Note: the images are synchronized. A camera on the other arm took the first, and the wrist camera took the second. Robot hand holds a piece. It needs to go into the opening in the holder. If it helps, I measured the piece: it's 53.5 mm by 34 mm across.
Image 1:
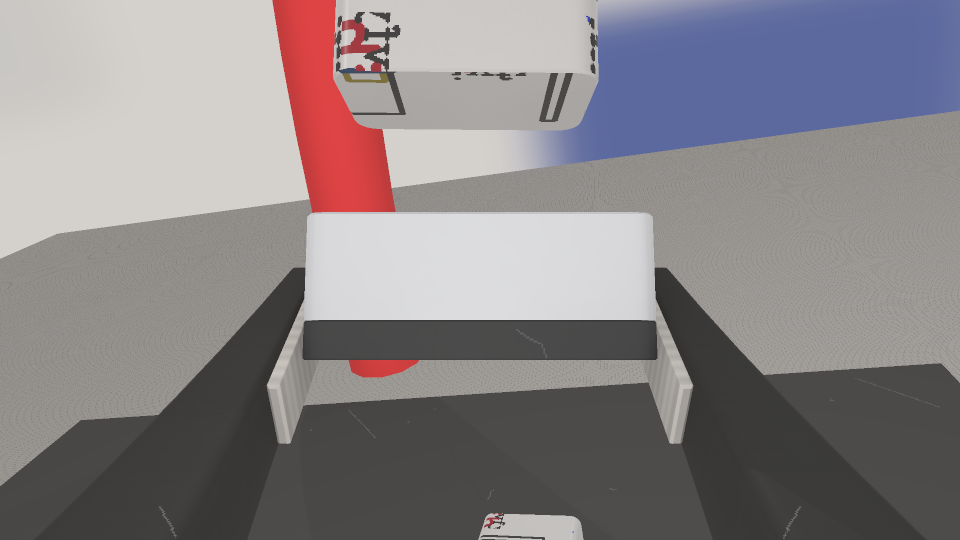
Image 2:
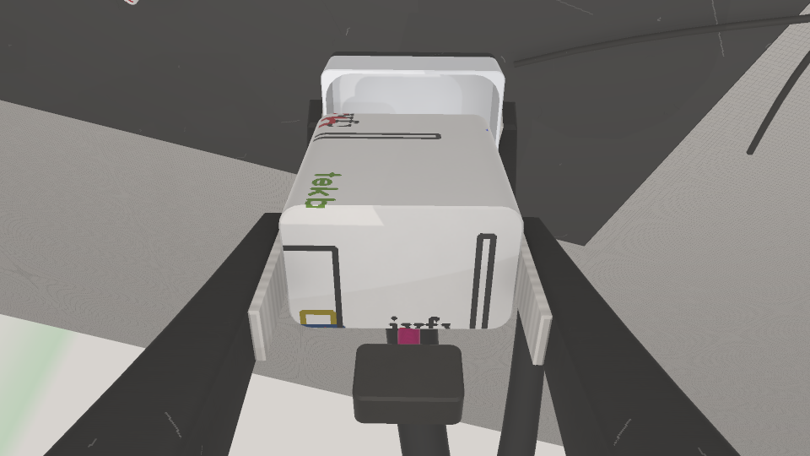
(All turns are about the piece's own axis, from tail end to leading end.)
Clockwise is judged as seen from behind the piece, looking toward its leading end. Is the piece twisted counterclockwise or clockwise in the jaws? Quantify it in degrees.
1° counterclockwise
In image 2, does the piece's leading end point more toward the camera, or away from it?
away
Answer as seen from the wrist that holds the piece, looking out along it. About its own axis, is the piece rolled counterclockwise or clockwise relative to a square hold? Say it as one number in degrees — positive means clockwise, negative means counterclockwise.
-1
